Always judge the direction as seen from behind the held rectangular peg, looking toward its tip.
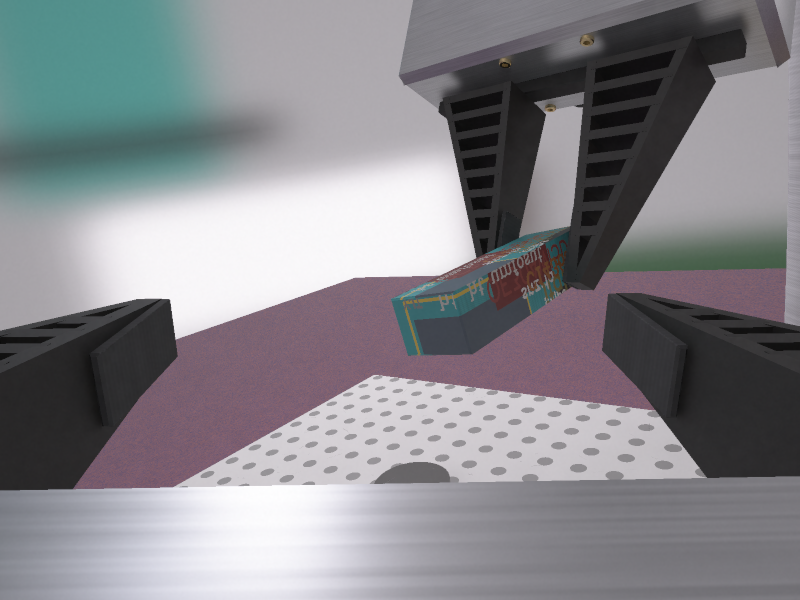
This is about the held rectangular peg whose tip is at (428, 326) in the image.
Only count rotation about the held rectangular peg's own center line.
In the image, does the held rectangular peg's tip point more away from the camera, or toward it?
Toward
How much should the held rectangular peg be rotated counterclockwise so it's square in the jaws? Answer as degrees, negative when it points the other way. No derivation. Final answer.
8
